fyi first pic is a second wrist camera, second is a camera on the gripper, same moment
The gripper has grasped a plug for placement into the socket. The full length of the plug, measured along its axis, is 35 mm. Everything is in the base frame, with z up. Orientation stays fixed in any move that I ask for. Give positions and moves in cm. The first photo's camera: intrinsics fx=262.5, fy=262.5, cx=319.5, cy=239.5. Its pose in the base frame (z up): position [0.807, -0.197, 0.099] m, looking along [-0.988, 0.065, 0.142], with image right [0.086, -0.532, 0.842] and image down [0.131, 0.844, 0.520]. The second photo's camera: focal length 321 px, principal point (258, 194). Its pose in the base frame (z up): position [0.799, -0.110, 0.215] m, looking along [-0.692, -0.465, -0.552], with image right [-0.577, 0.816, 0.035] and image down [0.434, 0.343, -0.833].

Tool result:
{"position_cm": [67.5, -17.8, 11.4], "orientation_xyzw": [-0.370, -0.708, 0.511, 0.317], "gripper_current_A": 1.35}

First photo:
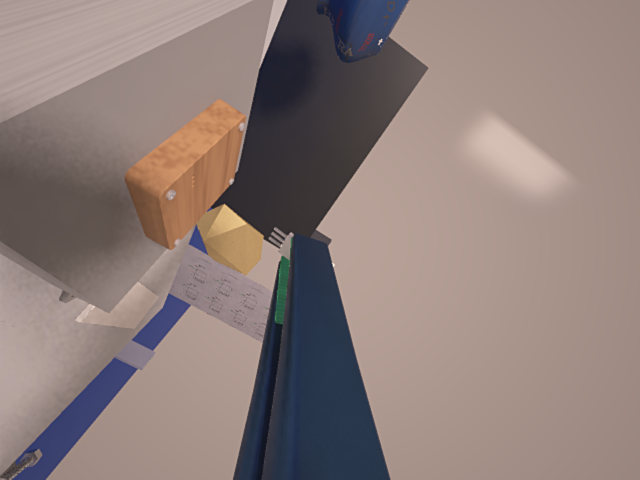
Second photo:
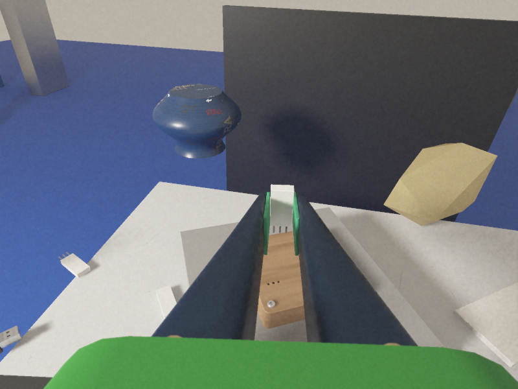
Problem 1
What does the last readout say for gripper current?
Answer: 1.35 A
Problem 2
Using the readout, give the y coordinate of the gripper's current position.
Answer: -17.8 cm
